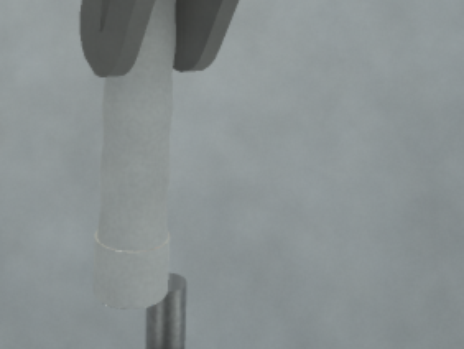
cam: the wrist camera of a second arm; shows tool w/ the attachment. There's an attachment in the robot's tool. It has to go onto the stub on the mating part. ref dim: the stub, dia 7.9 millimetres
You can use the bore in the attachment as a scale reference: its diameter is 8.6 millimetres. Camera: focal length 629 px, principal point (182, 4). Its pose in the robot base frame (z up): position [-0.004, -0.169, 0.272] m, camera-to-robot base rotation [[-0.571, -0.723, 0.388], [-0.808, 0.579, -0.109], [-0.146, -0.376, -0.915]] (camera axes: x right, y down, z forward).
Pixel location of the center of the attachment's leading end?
(130, 290)
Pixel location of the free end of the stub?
(166, 281)
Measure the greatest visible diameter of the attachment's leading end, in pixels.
75
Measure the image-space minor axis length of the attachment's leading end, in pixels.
39
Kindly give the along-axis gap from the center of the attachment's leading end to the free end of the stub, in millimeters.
0.4
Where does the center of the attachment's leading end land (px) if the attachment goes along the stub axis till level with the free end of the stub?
(130, 292)
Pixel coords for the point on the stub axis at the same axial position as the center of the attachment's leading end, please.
(166, 279)
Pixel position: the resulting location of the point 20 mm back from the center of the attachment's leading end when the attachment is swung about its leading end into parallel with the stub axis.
(132, 185)
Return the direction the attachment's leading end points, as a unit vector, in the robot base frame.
[-0.67, 0.61, -0.43]
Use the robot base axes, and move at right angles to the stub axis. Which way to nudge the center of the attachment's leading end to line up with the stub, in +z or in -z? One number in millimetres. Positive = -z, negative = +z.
+5.0
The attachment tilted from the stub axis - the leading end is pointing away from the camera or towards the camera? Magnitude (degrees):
2° away
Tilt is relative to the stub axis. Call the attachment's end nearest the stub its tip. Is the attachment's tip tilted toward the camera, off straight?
No.
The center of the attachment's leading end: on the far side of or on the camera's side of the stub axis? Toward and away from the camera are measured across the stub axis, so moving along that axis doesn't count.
camera's side
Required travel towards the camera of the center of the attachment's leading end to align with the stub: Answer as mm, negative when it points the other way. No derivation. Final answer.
-4.1
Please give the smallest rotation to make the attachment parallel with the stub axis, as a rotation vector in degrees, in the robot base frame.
[1, 2, 1]
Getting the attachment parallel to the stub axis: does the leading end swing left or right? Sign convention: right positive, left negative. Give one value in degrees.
+1
